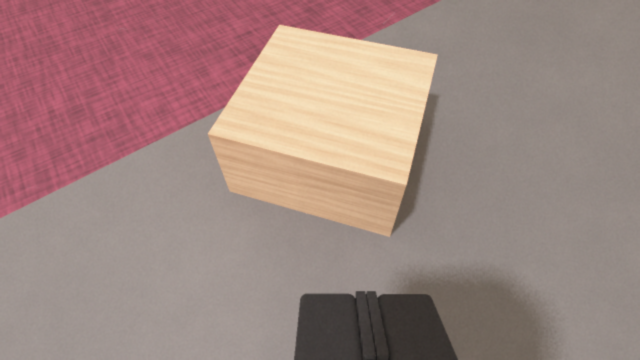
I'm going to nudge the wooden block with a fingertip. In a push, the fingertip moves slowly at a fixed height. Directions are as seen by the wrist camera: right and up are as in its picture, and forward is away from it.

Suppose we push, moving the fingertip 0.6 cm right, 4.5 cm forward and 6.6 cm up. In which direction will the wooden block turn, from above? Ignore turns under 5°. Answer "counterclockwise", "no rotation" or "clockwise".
counterclockwise
